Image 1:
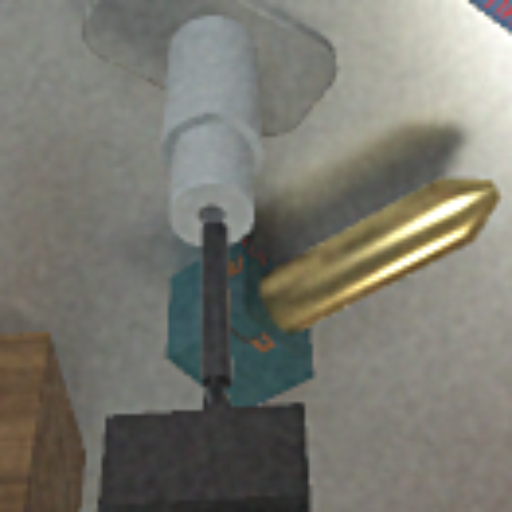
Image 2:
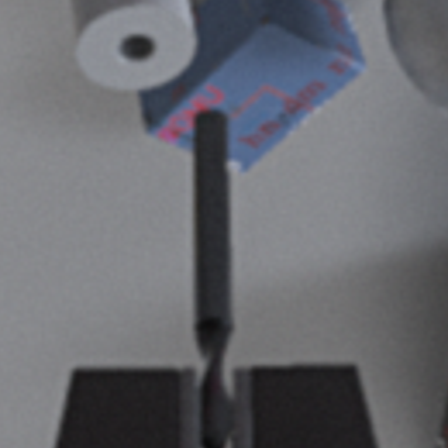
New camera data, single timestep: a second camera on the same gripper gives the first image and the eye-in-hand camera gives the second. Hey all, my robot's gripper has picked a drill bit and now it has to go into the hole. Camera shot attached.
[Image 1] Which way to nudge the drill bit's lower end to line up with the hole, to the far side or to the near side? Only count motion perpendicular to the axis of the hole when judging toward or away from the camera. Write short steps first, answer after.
Image 1: leading end at (214, 226), hole at (211, 216)
Image 2: leading end at (210, 117), hole at (136, 49)
Let g be the gap along the axis, d the offset away from image 1's camera, and s the offset to the right in image 1
s ≈ 0.5 mm
In image 1 it looks 1.6 mm out along the axis: 0.65 g + 0.76 d = 1.6
In image 2 it looks 6.9 mm across the axis (right is positive): -0.99 d - 0.17 s = 6.9
Solving: g = 10.7 mm, d = -7.1 mm
Answer: far side
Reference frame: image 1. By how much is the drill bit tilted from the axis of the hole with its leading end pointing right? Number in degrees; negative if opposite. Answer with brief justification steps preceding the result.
Leading end at (214, 226)
30 mm back along its center line: (217, 398)
If it were straight, that would be at (213, 380)
The difference has a component of 4.6 px right
At about 7.66 px/mm, that's 4.6 / 7.66 = 0.6 mm
Its rear end leans asin(0.6 / 30) = 1° that way, so its leading end points left
Answer: -1
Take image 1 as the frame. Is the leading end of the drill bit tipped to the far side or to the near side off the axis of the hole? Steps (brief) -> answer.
If it were straight, the drill bit would be seen about 41° from end-on
It's seen about 49° from end-on
Its rear end leans 49 - 41 = 8° to the far side, so its leading end points to the near side
Answer: near side
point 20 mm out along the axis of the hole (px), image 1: (210, 304)
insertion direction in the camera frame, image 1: [0.01, -0.79, 0.61]
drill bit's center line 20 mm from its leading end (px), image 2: (212, 265)
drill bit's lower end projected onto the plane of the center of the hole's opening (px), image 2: (196, 49)
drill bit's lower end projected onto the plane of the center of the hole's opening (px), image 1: (214, 182)
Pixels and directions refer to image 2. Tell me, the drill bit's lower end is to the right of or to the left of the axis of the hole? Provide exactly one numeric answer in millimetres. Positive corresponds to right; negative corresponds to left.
6.8
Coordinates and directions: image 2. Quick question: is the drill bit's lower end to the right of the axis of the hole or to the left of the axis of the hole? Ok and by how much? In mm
6.8 mm right
